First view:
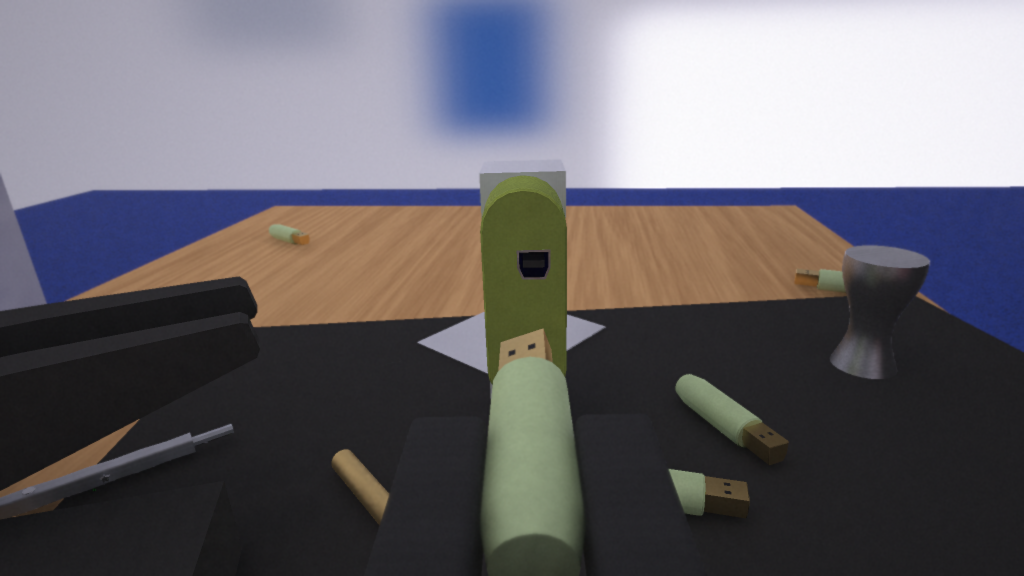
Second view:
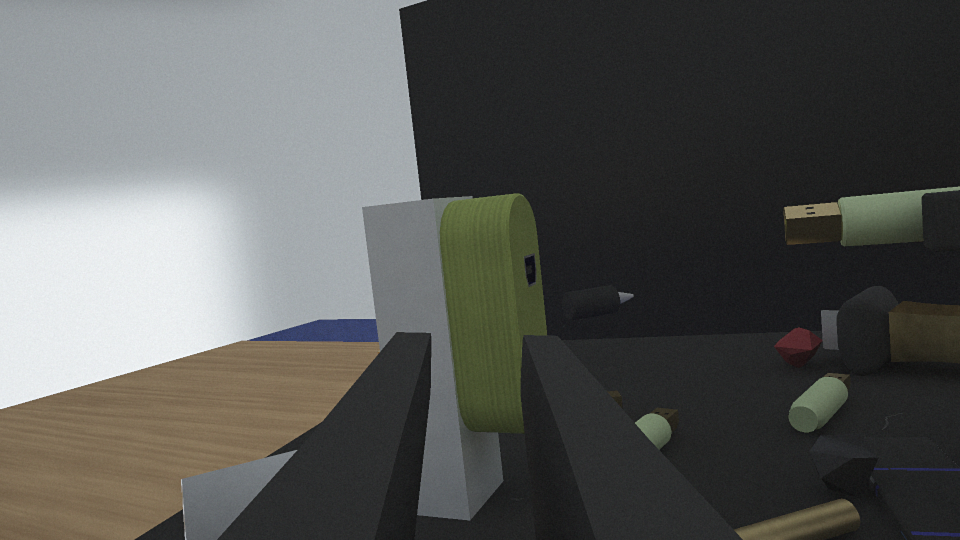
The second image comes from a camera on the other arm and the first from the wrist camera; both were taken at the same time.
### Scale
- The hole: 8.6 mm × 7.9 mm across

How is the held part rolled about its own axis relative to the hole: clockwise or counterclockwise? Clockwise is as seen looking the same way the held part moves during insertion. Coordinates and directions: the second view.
counterclockwise
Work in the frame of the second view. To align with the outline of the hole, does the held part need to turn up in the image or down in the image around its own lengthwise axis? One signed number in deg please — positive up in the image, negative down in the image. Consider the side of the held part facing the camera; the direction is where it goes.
+19
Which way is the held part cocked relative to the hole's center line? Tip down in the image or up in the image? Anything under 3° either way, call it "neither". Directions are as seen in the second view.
neither
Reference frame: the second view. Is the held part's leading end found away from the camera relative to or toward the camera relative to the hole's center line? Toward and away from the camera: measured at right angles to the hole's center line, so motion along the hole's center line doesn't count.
toward
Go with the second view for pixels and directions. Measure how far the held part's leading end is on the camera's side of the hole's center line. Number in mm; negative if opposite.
+2.7
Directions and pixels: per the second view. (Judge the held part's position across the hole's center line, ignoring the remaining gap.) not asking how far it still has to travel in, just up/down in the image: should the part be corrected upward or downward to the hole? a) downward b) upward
a
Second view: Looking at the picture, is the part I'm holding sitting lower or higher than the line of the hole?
higher
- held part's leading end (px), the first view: (528, 352)
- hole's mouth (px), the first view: (533, 264)
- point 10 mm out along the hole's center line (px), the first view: (534, 276)
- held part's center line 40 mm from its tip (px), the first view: (532, 517)
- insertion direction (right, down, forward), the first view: [0.02, -0.36, 0.93]
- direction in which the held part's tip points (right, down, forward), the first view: [0.02, -0.36, 0.93]
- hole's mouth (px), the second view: (530, 270)
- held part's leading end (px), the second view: (784, 226)
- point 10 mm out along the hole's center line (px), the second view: (563, 268)
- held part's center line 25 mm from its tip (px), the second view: (904, 217)
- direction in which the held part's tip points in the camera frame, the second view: [-0.91, 0.06, 0.40]
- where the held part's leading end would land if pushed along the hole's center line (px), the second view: (526, 247)
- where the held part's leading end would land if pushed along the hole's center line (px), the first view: (526, 242)
